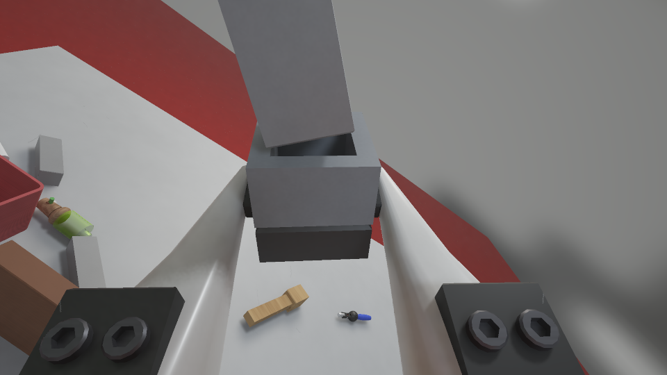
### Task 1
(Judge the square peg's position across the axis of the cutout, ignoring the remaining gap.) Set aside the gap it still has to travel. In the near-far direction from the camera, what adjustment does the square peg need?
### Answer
Move it farther from the camera.

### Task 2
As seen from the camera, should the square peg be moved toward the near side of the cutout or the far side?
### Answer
far

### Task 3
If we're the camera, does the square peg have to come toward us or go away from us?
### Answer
away from us

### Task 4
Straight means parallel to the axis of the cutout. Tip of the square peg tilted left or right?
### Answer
Right

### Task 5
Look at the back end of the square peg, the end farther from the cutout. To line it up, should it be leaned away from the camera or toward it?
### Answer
Toward it

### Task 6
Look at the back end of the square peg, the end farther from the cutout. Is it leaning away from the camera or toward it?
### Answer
Away
